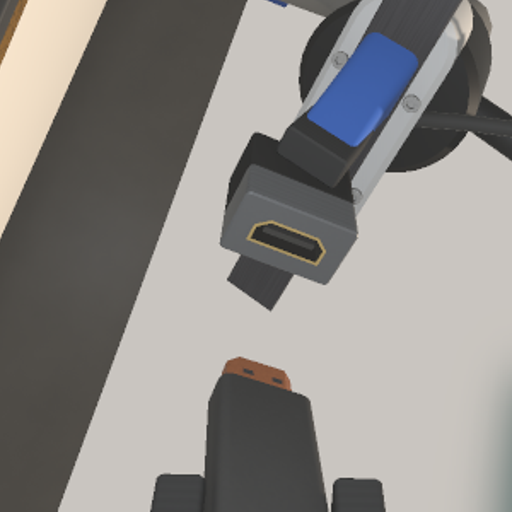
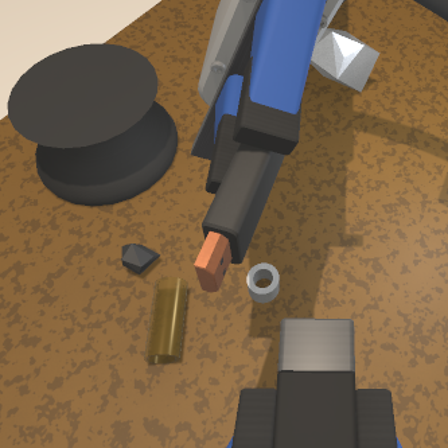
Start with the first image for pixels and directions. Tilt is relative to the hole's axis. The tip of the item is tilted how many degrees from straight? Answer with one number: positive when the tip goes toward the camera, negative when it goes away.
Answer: -14°

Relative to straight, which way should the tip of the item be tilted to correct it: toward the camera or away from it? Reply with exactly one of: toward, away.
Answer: toward

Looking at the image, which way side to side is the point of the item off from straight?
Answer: Left

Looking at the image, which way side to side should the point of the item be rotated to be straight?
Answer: Right

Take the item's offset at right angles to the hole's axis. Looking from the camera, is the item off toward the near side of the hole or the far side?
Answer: Far side

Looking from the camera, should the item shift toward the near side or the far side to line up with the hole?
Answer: Near side

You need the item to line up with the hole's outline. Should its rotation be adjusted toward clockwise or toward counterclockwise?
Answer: It should be adjusted toward clockwise.

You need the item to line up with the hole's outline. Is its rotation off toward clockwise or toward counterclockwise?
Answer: It's off toward counterclockwise.

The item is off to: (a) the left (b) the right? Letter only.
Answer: a

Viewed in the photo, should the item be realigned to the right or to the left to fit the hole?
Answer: Right
